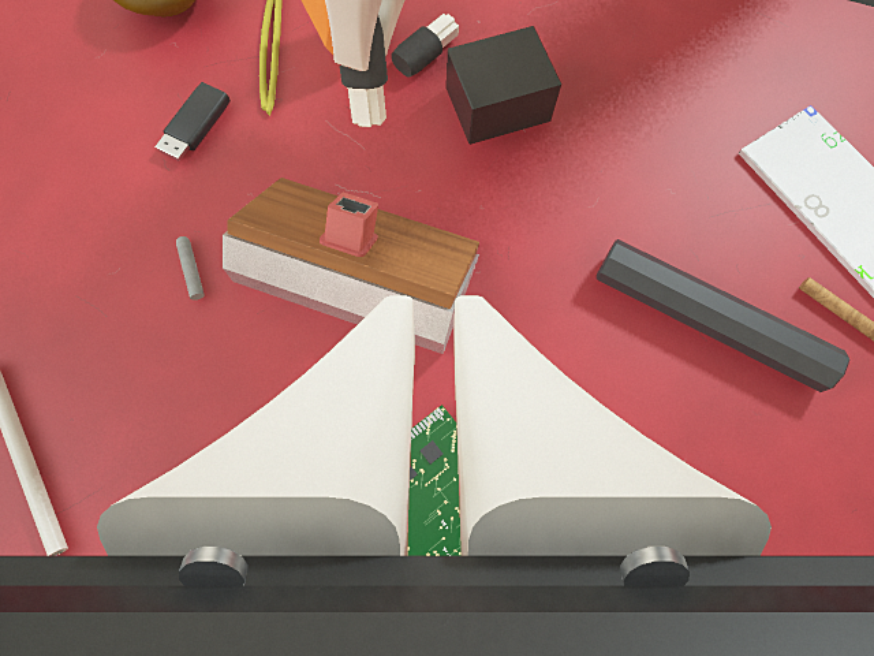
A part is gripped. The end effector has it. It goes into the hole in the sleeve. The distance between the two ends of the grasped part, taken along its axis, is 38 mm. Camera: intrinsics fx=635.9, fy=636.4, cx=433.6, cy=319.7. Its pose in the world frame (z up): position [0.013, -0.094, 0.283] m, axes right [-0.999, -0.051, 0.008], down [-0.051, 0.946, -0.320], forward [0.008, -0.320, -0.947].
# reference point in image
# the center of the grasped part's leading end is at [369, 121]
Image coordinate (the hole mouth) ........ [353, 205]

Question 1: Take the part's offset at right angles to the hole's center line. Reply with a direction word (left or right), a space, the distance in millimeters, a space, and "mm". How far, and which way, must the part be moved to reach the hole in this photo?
left 2 mm

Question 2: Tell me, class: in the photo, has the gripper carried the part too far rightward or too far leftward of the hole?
It has carried it too far rightward.

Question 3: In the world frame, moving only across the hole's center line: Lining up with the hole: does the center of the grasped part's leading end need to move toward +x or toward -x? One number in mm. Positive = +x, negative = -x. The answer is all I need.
2

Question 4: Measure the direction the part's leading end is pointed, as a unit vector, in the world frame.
[-0.09, 0.51, -0.86]

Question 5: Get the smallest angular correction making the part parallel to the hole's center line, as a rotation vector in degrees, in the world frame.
[3, -12, -8]

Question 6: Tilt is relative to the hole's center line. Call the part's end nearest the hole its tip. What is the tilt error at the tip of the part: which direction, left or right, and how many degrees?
Right, 15°

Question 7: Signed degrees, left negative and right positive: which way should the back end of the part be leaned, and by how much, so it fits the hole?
+15°
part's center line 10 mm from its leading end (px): [366, 95]
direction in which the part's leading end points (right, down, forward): [0.05, 0.76, 0.65]
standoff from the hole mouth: 38 mm
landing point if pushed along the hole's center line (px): [357, 206]
